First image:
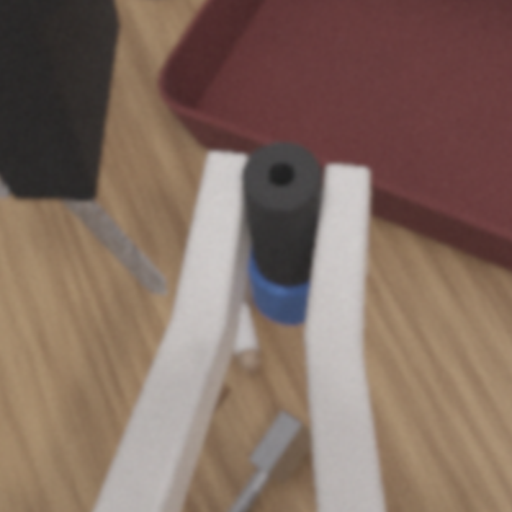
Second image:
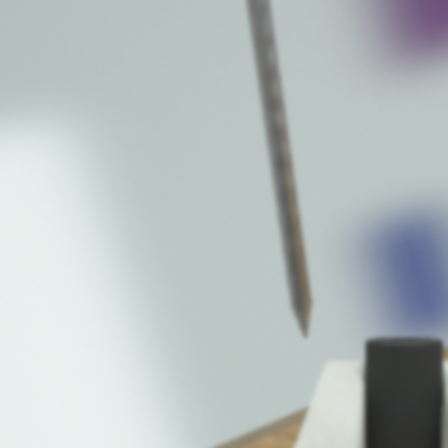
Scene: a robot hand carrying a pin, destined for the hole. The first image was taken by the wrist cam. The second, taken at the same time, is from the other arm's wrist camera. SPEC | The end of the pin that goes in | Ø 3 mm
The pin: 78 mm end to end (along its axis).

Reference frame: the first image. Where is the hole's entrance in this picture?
x=281, y=174
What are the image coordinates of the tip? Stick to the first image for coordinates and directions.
x=165, y=293
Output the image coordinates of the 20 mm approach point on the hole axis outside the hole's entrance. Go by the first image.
x=274, y=100
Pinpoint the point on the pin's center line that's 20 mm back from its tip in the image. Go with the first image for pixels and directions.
x=120, y=246
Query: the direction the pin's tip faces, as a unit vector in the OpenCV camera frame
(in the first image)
[0.11, 0.30, 0.95]
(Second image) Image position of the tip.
x=305, y=337
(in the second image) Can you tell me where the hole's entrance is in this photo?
x=403, y=339
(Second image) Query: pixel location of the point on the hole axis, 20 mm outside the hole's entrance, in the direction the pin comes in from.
x=404, y=216
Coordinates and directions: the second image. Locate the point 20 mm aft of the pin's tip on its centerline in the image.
x=284, y=184
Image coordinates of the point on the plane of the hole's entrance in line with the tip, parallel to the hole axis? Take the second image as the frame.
x=305, y=354
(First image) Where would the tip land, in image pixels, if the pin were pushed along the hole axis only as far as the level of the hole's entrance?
x=167, y=299
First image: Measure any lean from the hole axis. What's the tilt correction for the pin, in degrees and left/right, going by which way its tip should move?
9° left
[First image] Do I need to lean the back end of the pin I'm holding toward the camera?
No.
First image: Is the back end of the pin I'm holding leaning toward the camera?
Yes.
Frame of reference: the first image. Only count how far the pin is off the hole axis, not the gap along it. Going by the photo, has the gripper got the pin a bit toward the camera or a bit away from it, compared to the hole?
A bit toward the camera, 17 mm.
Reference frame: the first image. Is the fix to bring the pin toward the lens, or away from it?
Away from the lens, 17 mm.
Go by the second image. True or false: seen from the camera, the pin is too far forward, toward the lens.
True
